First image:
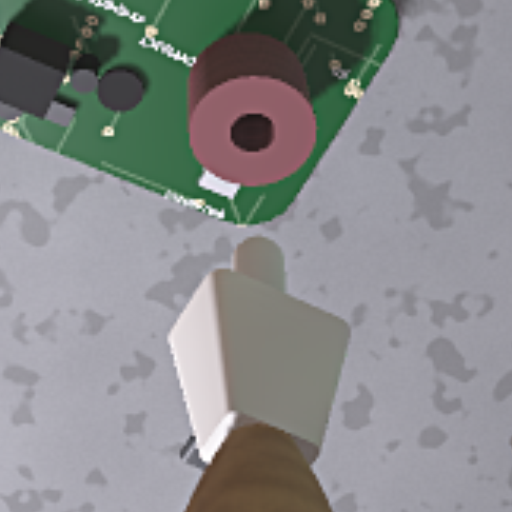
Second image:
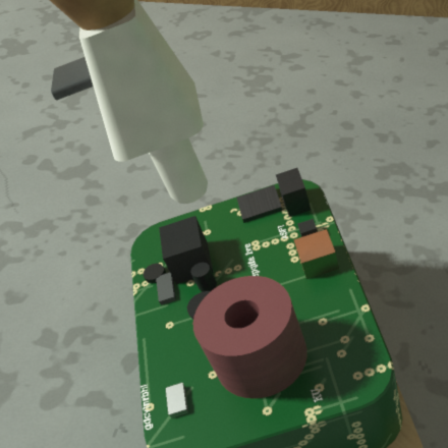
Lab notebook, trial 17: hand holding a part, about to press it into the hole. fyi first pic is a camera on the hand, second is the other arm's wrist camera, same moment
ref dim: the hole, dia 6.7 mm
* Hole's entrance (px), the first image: [252, 132]
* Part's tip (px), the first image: [258, 253]
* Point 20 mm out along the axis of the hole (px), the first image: [263, 216]
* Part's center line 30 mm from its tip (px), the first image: [259, 471]
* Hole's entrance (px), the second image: [241, 314]
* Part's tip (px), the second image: [191, 192]
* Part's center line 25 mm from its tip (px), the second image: [118, 38]
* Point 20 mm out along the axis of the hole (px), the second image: [207, 237]
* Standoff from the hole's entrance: 28.2 mm
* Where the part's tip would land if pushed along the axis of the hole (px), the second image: [241, 307]
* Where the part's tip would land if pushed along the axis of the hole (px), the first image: [244, 127]

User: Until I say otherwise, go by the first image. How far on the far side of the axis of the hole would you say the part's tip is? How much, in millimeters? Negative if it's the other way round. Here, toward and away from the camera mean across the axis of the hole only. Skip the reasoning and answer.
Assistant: -1.0

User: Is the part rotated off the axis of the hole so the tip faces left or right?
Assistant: Right
